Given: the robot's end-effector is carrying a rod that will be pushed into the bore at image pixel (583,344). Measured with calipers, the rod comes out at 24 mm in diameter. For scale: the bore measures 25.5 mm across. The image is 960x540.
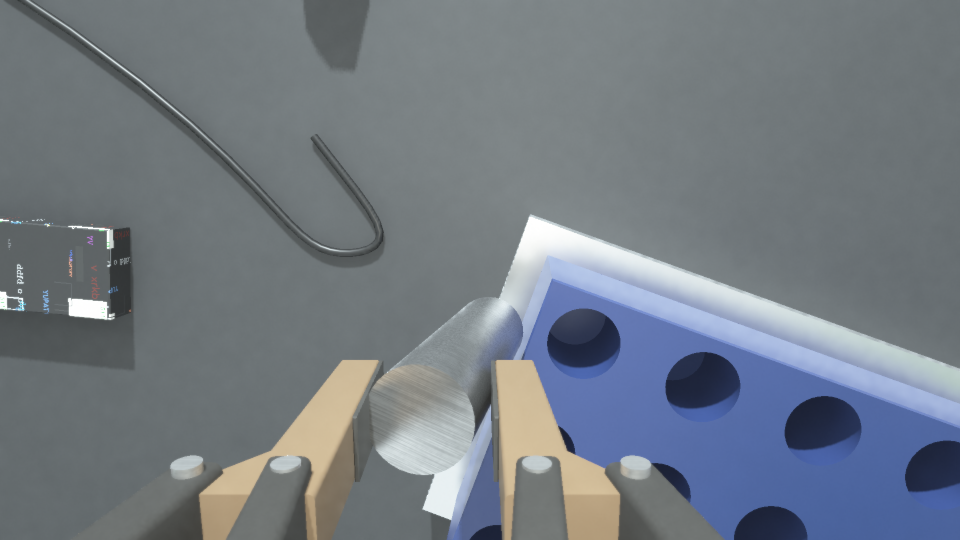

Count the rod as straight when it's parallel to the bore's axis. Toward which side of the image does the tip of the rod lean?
Right
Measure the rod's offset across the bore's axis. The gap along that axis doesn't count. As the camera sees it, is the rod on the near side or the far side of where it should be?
the near side
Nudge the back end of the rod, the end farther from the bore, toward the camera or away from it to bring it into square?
Away from it
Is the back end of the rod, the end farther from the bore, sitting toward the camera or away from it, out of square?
Toward the camera
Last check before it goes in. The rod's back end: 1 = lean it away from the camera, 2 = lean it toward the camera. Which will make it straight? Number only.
1
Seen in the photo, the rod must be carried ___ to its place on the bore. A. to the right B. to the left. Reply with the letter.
A
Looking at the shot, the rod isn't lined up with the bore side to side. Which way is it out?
Left
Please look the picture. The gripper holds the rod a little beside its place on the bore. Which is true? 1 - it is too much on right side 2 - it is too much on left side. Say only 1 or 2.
2
